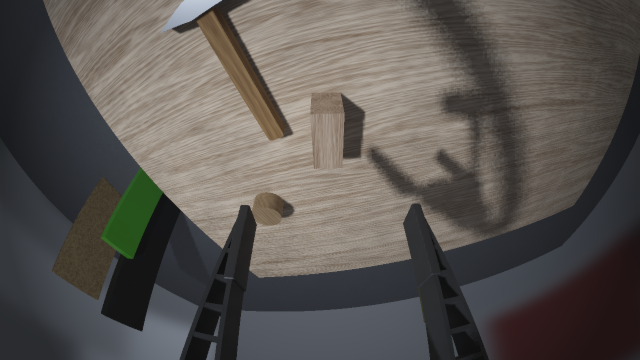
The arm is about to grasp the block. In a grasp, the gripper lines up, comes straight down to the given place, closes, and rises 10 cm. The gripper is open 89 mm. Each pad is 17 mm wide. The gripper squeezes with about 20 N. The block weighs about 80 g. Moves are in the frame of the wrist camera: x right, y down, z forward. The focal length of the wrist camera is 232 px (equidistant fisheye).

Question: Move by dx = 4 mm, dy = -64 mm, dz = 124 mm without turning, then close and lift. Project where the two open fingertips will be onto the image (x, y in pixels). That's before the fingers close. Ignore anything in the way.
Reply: (289, 141) and (369, 140)

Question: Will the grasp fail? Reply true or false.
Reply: false

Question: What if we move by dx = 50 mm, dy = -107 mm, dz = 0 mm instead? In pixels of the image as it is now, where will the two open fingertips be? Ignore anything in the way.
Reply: (338, 42) and (460, 57)

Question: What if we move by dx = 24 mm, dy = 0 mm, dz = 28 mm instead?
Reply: (298, 209) and (422, 207)

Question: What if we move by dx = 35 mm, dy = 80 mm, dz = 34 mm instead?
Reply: (315, 308) and (422, 300)

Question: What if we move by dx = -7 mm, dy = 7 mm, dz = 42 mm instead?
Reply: (260, 216) and (377, 216)

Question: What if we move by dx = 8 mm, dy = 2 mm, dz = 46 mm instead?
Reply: (280, 209) and (394, 208)

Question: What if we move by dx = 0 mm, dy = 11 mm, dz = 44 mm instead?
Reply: (270, 220) and (385, 219)

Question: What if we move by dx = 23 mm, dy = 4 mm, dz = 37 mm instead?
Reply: (298, 213) and (416, 210)

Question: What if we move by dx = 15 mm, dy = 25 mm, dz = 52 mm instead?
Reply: (291, 237) and (399, 234)
